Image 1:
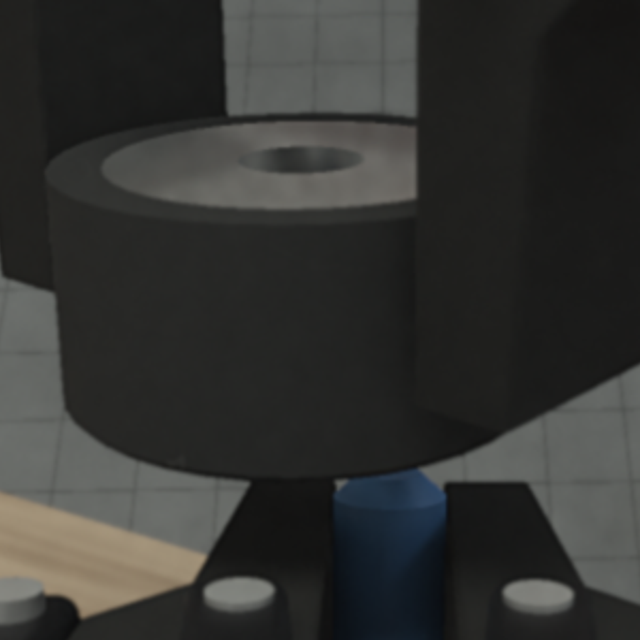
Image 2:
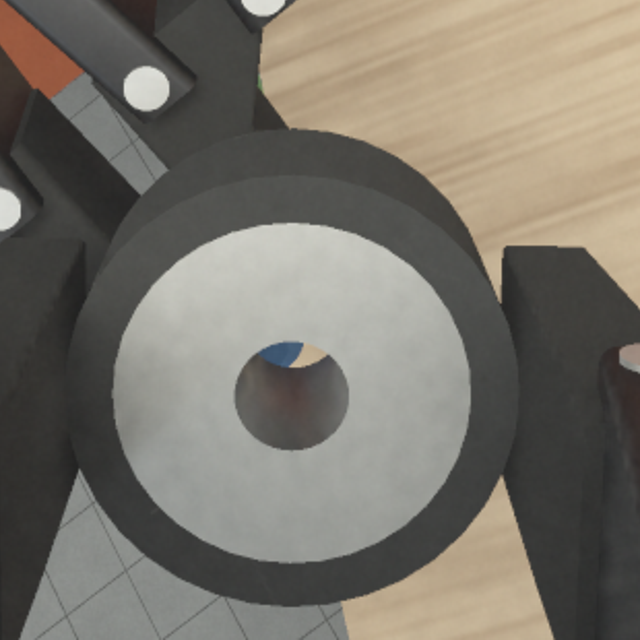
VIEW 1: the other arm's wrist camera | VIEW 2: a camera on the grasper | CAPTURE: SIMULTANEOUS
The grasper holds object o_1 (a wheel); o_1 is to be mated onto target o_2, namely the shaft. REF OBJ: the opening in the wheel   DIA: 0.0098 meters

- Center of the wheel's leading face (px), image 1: (307, 385)
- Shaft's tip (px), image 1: (390, 472)
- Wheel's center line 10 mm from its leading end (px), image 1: (304, 267)
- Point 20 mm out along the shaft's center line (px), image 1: (392, 238)
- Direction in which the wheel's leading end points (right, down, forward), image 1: [0.00, 0.96, 0.29]
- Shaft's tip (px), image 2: (261, 348)
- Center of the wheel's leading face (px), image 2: (292, 320)
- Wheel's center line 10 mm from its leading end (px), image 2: (292, 357)
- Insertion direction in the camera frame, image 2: [-0.11, -0.32, 0.94]
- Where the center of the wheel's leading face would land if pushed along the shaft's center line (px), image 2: (283, 280)
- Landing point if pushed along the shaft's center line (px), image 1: (306, 484)
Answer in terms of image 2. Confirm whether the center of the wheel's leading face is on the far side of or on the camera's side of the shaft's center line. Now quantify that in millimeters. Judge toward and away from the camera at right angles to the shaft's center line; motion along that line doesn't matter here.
Camera's side, 7.4 mm
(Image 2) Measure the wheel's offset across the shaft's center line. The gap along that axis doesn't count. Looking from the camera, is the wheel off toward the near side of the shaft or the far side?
Near side
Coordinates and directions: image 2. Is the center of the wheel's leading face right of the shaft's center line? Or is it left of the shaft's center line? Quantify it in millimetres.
Right, 3.7 mm
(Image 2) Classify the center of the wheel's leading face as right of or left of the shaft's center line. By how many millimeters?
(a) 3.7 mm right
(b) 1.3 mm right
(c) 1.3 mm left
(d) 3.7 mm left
a
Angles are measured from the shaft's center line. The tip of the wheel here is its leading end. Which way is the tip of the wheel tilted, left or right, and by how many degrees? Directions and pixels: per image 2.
Right, 5 degrees
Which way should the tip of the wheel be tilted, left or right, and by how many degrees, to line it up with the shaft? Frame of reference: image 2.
Left, 5 degrees
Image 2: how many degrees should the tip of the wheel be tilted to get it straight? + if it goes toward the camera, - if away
+11°
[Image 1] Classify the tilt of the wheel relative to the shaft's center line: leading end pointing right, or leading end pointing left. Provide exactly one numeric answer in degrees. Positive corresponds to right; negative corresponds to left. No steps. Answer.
1
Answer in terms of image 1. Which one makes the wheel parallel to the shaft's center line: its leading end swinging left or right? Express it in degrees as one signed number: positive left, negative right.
1
